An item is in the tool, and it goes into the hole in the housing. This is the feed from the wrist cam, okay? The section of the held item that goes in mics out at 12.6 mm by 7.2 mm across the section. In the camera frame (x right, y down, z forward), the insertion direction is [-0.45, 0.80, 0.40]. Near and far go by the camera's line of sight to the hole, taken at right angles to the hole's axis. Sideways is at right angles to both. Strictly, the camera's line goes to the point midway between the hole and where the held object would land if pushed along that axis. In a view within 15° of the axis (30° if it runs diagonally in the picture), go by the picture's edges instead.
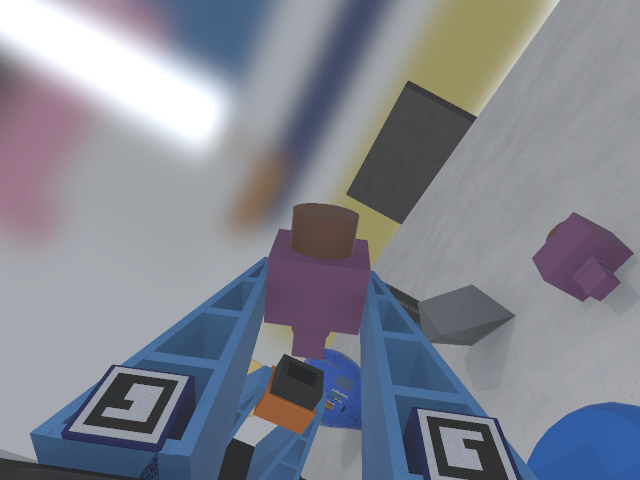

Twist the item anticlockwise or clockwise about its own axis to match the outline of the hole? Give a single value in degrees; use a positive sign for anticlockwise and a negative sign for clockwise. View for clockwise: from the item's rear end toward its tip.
0
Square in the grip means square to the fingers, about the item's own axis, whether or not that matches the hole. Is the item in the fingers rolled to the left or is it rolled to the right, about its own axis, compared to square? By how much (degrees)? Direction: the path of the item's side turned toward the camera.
0 degrees
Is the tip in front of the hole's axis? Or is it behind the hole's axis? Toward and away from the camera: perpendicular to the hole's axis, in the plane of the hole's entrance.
In front
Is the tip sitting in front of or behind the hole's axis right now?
In front
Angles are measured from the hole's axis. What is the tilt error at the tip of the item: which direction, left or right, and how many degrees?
Right, 19°
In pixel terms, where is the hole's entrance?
(302, 374)
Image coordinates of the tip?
(307, 352)
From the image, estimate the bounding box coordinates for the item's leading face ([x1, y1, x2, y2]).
[292, 344, 322, 360]
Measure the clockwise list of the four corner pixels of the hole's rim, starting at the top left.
(289, 361), (317, 373), (316, 388), (287, 375)
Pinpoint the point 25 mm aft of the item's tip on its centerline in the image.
(314, 301)
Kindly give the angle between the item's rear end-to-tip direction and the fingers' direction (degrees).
90
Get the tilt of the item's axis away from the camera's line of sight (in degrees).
48
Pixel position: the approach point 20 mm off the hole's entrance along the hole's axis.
(323, 342)
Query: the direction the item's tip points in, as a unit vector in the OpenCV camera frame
[-0.11, 0.90, 0.43]
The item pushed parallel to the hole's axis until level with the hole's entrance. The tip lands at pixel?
(289, 379)
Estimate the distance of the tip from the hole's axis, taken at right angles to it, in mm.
8.2
